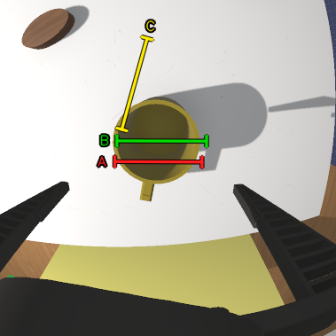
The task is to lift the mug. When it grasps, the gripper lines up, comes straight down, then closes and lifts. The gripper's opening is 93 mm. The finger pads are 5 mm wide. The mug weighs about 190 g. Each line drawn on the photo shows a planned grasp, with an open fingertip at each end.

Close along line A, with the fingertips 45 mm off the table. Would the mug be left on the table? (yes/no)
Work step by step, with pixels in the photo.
Open fingertips: [114, 161] and [202, 162]
Way in: clear.
The fingers overlap it by 35 mm from their tips.
Width at the pads: 47 mm
Once gripped, the pads press on it head-on.
Weight: about 190 g
Center of mass: [157, 138], 23 mm horizontally from the middle of where it's gripped
The pads can hold that.
Answer: no
